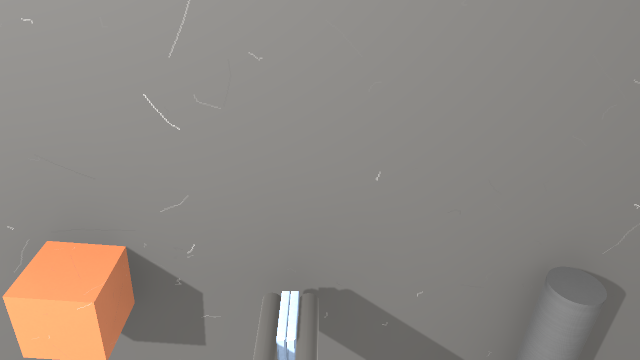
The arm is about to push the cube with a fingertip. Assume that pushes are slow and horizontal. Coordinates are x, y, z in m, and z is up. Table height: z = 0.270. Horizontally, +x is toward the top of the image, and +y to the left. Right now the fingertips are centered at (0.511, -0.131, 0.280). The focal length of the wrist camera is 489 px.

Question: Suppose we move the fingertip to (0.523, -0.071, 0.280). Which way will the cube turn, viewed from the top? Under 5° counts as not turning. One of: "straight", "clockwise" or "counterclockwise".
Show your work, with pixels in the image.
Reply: The push goes from (291, 309) to (83, 276).
In the image, it goes mostly left.
The center of mass is at (76, 300). Projected to the push's height, it's at (78, 296).
The push's line passes above the center of mass.
Pushing left, above the center of mass, turns it counterclockwise.
Answer: counterclockwise
